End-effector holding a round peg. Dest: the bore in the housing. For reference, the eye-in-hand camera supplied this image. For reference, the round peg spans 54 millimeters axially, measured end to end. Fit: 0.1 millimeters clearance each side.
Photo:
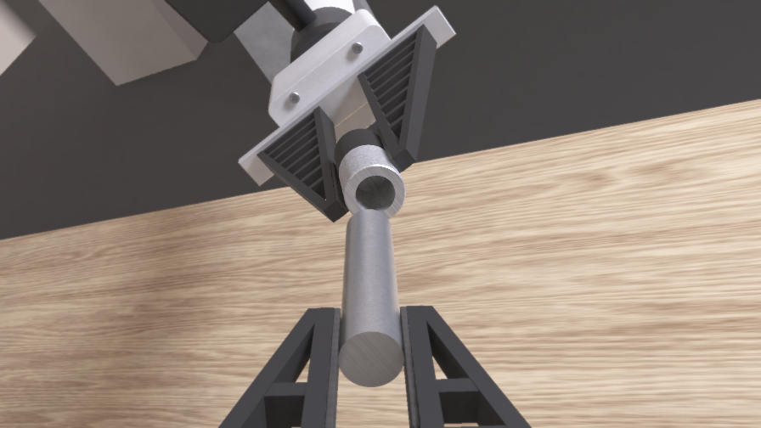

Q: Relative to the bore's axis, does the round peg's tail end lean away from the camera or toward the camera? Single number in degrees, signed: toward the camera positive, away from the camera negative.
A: 2

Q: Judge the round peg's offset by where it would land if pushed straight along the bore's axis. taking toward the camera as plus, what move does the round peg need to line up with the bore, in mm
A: -2.6 mm

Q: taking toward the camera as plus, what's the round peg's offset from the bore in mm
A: +2.6 mm

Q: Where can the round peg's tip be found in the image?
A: [368, 230]

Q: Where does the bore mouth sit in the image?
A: [375, 194]

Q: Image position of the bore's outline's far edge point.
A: [381, 212]

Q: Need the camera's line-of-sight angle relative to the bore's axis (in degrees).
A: 22

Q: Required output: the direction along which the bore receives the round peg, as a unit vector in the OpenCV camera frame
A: [-0.14, -0.37, 0.92]

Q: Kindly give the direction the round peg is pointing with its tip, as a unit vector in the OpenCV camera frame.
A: [-0.03, -0.37, 0.93]

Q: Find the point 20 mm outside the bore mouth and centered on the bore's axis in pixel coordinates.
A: [385, 222]

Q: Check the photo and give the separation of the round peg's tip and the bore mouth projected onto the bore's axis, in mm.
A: 26.9

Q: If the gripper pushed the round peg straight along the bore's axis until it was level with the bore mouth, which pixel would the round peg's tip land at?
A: [357, 191]
